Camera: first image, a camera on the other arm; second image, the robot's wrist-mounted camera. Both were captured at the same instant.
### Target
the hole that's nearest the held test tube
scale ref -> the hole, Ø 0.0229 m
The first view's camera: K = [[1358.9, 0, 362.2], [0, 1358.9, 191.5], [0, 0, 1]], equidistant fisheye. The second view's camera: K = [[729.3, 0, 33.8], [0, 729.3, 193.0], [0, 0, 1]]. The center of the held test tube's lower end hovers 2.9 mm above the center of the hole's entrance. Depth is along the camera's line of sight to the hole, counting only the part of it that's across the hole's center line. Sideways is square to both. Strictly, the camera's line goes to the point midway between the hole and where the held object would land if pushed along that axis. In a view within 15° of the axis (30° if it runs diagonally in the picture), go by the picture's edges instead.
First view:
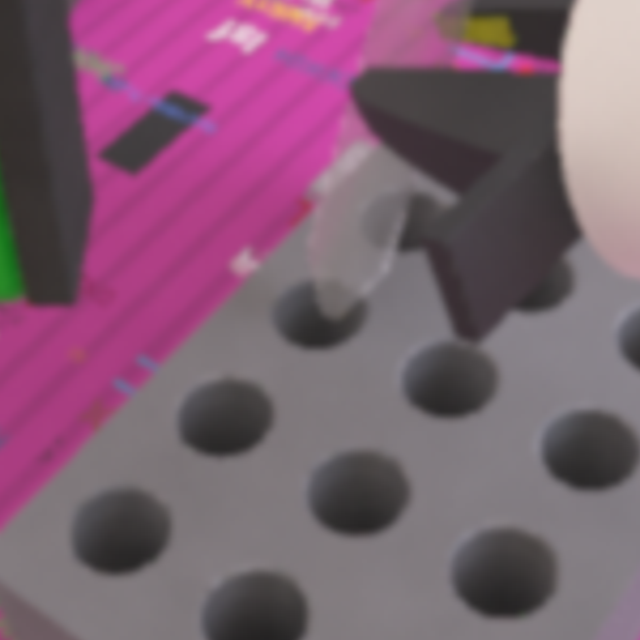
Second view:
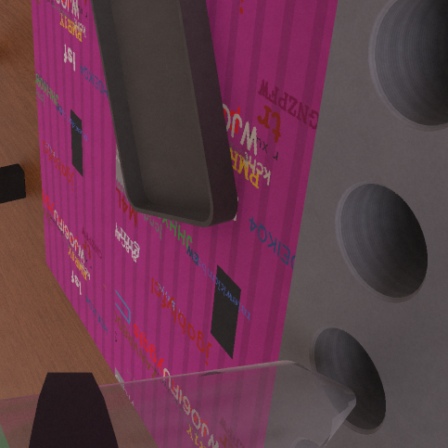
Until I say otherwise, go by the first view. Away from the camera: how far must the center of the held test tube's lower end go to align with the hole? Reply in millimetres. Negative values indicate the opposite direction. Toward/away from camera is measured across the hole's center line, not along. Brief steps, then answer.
The first view: tip at (330, 312), hole at (319, 311)
The second view: tip at (346, 398), hole at (345, 379)
Let g be the gap along the axis, d the offset away from the first view's camera, and s the offset to the right in the first view
s ≈ 2.9 mm
In the first view it looks -0.5 mm out along the axis: 0.65 g + 0.76 d - 0.01 s = -0.5
In the second view it looks 1.4 mm out along the axis: 0.84 g - 0.13 d - 0.52 s = 1.4
Solving: g = 3.0 mm, d = -3.2 mm
Answer: 3.2
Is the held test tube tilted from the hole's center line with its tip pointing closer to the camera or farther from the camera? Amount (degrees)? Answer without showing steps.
Closer, 11°
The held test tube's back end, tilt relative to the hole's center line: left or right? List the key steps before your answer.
Tip at (330, 312)
50 mm back along its center line: (383, 138)
If it were straight, that would be at (317, 162)
The difference has a component of 69.3 px right
At about 4.56 px/mm, that's 69.3 / 4.56 = 15.2 mm
Its back end leans asin(15.2 / 50) = 18° that way, so its tip points left
Answer: Right
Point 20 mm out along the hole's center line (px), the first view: (313, 256)
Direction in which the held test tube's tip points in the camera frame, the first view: [-0.25, 0.82, 0.52]
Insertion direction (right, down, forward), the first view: [0.04, 0.71, 0.70]
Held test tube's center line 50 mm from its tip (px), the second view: (169, 431)
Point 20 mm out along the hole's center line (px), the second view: (267, 405)
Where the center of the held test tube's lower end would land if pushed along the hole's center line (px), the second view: (357, 394)
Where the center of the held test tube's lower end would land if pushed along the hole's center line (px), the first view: (331, 320)
